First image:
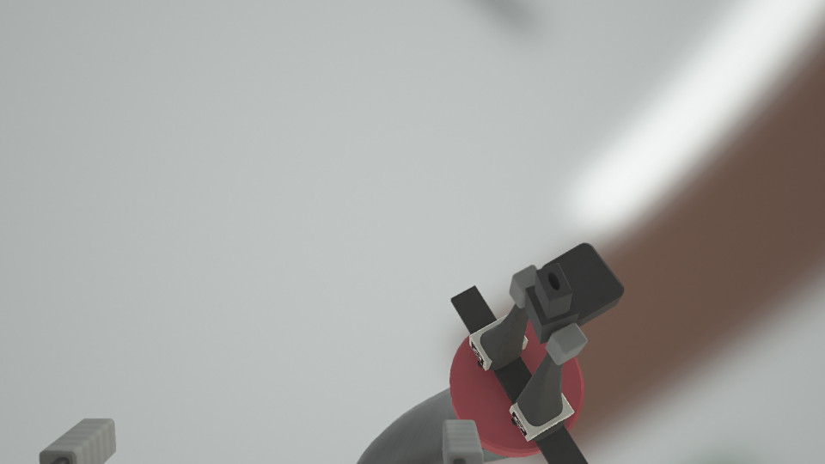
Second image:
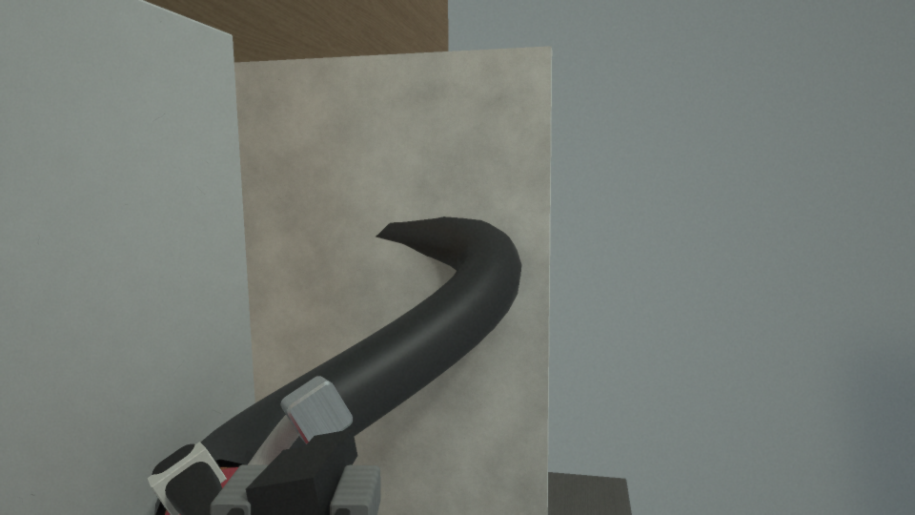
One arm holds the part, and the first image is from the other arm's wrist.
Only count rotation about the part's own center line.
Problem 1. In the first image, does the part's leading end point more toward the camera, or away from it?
Toward
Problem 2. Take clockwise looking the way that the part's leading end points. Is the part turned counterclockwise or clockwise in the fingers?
Counterclockwise
